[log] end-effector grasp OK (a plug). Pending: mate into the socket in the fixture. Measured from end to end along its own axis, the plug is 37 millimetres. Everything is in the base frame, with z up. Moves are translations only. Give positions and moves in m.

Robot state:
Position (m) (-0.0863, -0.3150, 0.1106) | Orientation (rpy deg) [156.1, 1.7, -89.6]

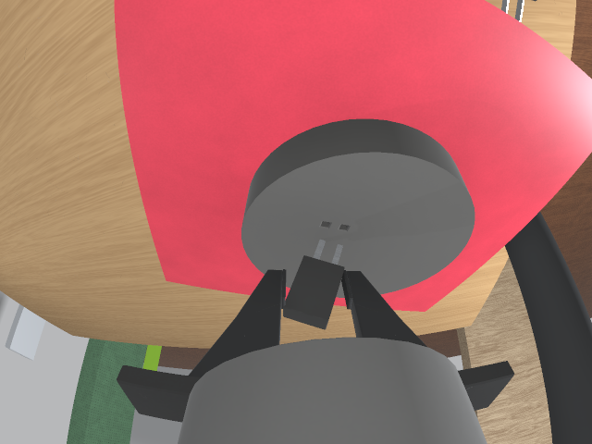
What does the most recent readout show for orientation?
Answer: [156.1, 1.7, -89.6]

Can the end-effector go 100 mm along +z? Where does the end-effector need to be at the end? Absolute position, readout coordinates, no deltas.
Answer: (-0.0863, -0.3150, 0.2106)
